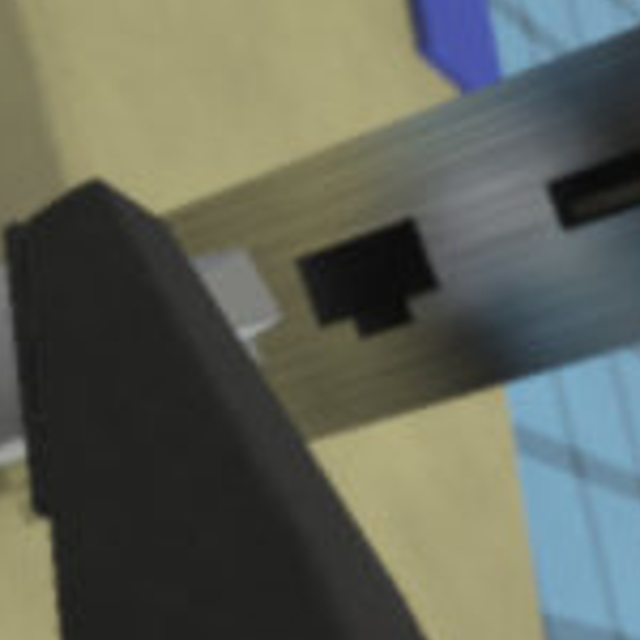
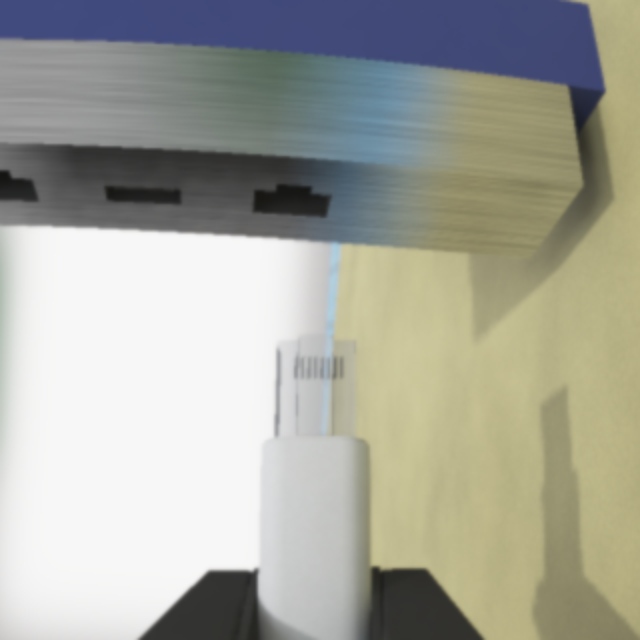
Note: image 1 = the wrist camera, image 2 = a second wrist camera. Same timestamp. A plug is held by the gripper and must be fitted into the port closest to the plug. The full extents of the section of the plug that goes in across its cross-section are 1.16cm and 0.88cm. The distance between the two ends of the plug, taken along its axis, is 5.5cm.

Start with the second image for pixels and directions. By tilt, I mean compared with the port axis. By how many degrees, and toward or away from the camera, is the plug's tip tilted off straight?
2 degrees, toward the camera.
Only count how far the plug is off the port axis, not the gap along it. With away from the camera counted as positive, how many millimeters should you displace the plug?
-1 mm
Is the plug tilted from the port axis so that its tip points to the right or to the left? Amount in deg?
0°
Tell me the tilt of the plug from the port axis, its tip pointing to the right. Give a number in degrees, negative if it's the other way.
0
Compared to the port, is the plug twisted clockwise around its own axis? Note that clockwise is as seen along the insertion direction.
no
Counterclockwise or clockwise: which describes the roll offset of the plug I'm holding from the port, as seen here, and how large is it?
Counterclockwise, 10°.
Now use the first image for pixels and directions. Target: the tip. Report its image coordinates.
(208, 315)
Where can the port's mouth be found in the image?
(365, 273)
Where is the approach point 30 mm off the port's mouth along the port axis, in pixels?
(232, 321)
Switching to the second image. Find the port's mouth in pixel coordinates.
(291, 204)
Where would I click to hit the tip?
(317, 346)
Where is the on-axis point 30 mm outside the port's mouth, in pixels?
(285, 382)
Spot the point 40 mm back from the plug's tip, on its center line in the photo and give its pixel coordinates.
(315, 619)
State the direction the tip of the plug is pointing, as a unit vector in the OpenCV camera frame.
[-0.01, -0.95, 0.32]
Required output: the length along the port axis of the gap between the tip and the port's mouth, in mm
24 mm
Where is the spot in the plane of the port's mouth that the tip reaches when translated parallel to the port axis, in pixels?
(320, 209)
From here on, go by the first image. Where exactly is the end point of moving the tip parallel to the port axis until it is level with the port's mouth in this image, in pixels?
(314, 278)
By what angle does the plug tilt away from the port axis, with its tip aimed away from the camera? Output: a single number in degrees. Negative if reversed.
0
